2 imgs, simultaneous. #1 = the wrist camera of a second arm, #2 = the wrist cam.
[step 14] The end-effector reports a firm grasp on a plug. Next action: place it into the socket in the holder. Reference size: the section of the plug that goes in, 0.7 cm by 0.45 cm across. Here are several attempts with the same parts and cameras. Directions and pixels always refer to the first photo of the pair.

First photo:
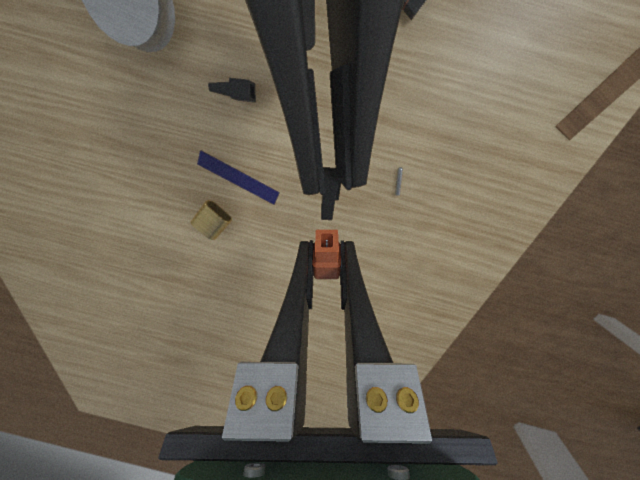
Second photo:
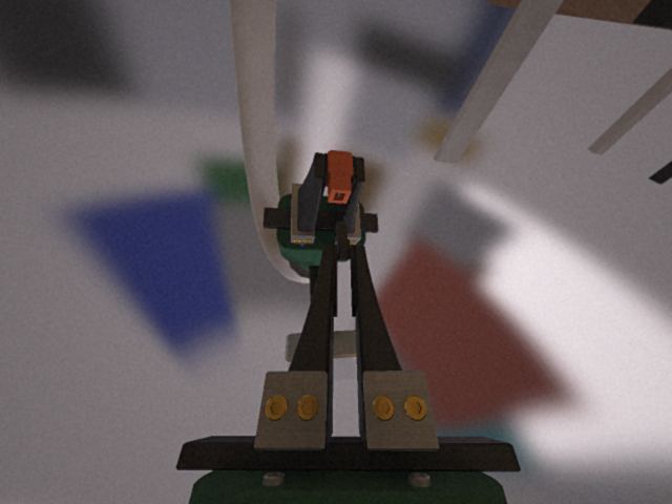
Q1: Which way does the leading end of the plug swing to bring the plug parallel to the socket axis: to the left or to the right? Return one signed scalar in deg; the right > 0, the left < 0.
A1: 4

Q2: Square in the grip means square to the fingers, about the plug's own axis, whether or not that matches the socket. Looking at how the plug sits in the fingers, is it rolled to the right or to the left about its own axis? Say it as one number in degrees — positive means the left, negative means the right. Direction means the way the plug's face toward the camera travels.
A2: 12

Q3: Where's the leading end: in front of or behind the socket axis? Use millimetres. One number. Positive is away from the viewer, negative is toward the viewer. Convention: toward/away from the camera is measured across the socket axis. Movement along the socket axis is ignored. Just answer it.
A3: 1.3
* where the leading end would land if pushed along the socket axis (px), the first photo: [326, 238]
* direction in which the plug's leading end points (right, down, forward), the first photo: [-0.05, 0.52, 0.85]

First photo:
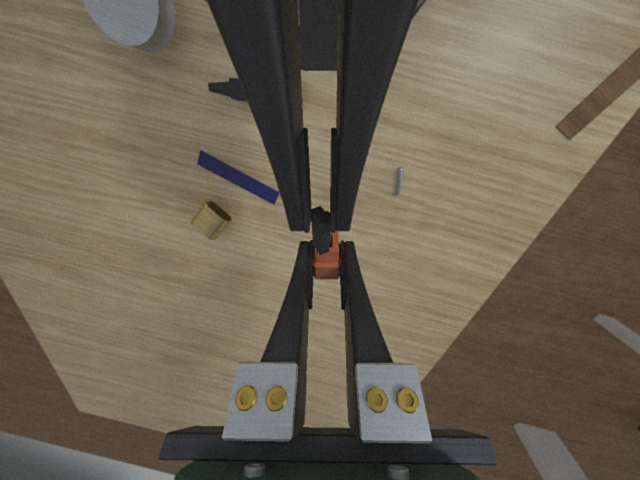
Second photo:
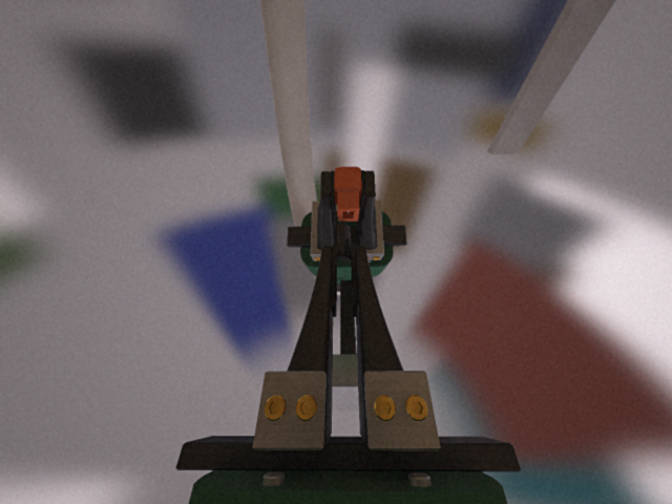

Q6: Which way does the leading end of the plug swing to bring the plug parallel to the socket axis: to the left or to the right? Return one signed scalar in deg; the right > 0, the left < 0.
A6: 0

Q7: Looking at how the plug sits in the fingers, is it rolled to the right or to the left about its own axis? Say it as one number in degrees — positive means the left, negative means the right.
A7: -29

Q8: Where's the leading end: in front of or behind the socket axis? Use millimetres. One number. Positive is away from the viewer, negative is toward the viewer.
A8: -5.9
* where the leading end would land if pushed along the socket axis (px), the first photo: [321, 251]
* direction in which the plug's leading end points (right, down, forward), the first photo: [0.01, 0.65, 0.76]
